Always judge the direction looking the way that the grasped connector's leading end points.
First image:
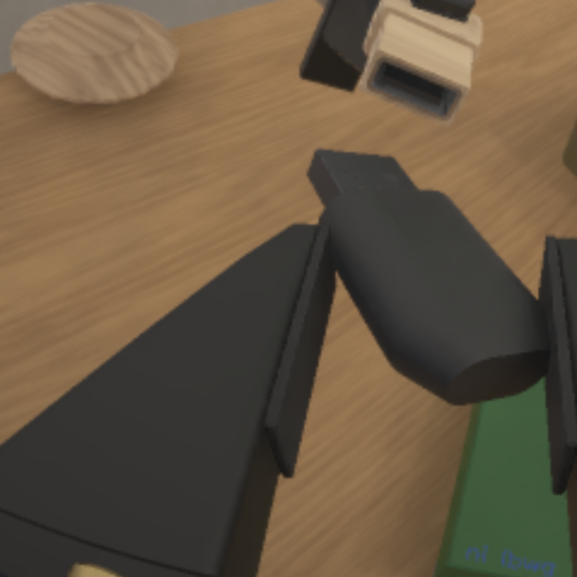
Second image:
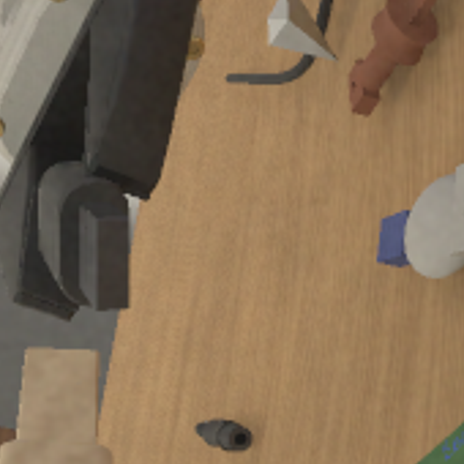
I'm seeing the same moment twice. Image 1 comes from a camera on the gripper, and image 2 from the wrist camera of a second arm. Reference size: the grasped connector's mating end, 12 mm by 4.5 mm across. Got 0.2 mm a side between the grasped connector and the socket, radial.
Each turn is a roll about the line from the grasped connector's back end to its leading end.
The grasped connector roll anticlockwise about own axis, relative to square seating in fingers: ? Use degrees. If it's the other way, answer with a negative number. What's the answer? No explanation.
-22
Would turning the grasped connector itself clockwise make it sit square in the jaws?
No
